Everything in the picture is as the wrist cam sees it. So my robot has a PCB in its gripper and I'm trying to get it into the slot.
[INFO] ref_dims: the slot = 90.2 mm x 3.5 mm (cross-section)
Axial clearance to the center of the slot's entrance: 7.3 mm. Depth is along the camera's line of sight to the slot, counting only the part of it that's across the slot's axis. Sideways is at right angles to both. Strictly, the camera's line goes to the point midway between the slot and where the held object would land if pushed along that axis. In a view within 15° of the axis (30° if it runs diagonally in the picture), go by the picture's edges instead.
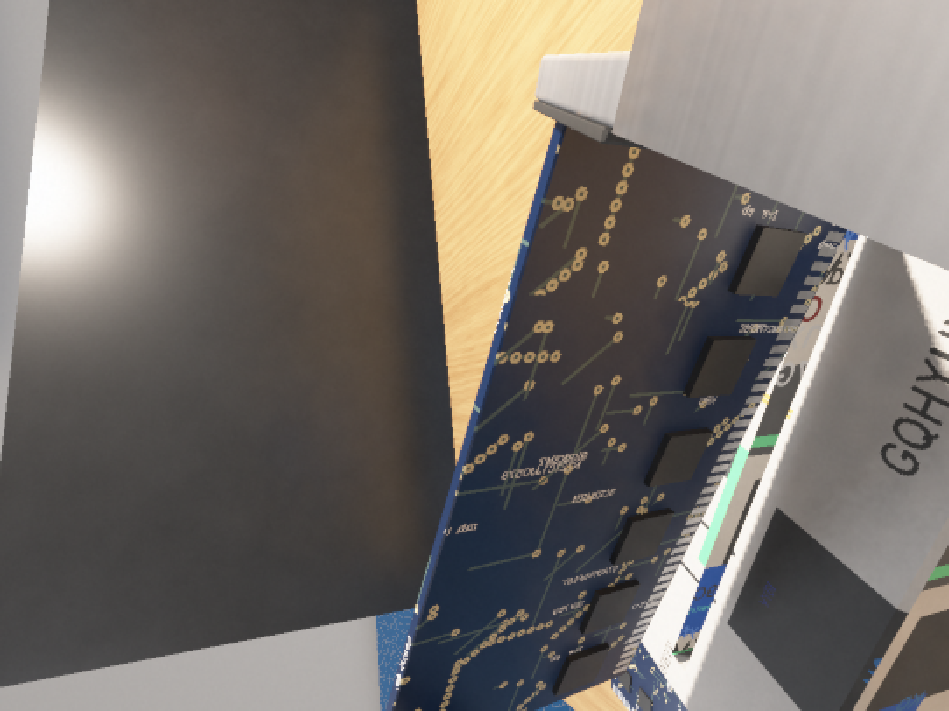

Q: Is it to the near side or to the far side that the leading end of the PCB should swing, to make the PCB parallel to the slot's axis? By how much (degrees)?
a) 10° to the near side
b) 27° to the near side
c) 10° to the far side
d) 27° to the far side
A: a
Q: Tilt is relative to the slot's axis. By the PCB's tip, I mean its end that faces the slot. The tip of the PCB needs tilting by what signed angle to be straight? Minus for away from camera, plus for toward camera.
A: +10°
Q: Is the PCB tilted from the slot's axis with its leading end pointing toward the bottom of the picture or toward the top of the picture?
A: up
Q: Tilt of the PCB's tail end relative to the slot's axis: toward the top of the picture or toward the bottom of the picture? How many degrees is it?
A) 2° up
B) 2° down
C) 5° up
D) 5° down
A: B
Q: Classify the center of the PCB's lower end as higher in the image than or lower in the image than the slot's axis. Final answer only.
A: lower
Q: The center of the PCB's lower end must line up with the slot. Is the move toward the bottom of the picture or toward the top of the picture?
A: up
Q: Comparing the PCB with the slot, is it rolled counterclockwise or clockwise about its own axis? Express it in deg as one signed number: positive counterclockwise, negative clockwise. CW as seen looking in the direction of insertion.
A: -2
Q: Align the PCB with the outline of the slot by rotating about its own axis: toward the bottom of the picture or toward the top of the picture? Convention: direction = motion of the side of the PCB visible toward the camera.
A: up
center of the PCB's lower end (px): (720, 472)
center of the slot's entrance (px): (756, 462)
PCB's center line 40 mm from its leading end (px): (502, 513)
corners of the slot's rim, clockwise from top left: (855, 173), (882, 178), (685, 670), (672, 651)
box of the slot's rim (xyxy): [672, 173, 882, 670]
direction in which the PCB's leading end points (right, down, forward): [0.88, 0.04, 0.47]
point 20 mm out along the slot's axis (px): (650, 476)
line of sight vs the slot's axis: 44°
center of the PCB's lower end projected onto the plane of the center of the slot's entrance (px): (757, 467)
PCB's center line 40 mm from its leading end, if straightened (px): (476, 505)
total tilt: 10°
